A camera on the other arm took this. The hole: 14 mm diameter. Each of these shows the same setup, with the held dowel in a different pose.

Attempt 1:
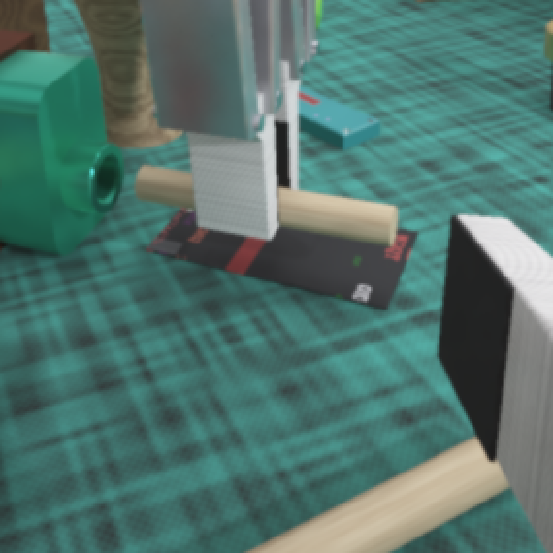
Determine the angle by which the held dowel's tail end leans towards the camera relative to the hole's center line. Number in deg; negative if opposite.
0
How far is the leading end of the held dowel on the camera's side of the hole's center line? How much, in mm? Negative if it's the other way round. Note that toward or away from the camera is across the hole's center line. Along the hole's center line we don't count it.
-5
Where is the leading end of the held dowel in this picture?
[142, 182]

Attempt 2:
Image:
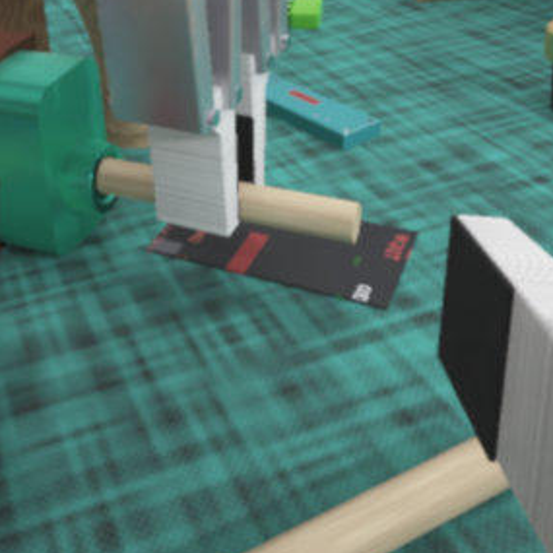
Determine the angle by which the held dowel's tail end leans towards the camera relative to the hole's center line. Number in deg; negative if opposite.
-2
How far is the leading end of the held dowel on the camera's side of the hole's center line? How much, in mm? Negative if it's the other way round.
5
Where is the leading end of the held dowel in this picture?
[105, 175]

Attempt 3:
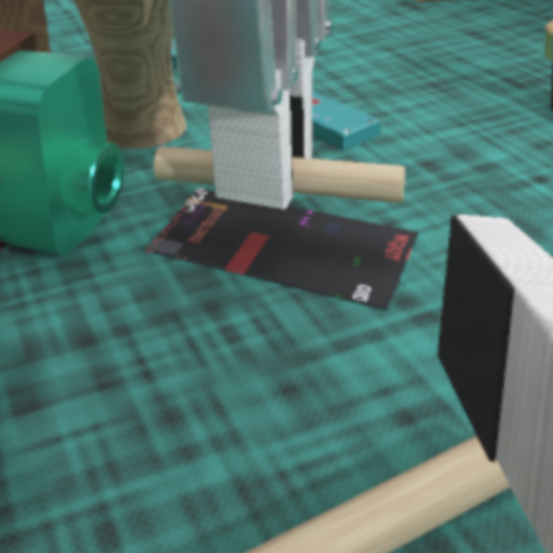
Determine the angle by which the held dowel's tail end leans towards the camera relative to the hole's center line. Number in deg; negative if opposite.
-6
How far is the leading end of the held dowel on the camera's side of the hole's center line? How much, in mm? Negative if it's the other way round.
-18
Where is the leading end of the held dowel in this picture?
[159, 163]
